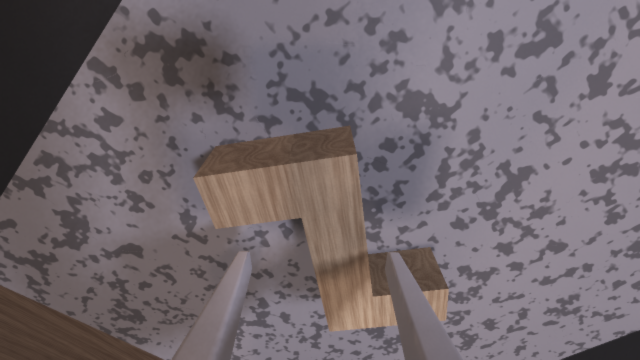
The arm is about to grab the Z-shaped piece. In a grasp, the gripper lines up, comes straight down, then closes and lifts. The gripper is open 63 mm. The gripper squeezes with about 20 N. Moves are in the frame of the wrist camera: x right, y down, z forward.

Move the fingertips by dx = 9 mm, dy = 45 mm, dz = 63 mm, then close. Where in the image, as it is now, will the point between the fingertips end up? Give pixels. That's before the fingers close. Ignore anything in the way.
(332, 301)

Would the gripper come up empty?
Yes
